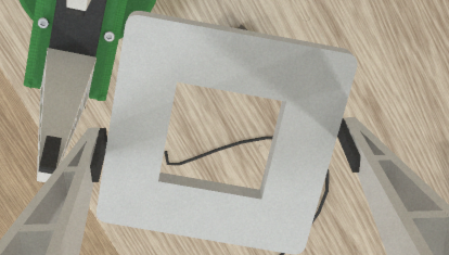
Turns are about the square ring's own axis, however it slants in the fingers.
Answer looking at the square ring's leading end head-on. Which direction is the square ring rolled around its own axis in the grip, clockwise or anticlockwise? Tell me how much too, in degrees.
Anticlockwise, 13°

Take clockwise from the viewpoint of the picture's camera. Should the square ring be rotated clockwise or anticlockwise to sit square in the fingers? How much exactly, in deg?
Anticlockwise, 13°

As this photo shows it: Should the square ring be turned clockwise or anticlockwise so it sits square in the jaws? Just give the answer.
Anticlockwise

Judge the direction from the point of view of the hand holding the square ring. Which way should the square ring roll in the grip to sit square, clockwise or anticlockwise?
Anticlockwise
